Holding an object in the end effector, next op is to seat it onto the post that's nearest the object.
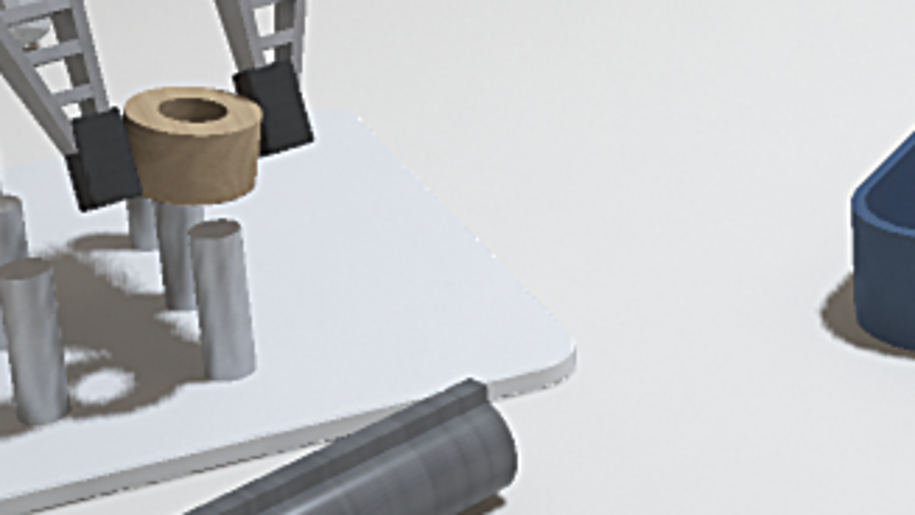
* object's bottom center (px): [188, 179]
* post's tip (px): [214, 229]
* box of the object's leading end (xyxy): [119, 154, 255, 206]
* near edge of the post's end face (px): [215, 239]
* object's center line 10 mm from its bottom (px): [191, 126]
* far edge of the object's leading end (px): [186, 154]
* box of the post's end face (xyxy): [188, 218, 240, 239]
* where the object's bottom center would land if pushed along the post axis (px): [195, 237]
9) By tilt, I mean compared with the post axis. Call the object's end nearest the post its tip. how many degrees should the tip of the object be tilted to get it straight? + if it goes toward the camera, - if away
+2°
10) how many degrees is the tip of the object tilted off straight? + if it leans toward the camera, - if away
-2°
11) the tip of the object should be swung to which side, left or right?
right
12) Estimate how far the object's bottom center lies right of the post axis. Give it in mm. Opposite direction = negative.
-3.5
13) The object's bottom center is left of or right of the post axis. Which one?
left
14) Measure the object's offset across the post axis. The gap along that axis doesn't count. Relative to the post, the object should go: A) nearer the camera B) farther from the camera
B
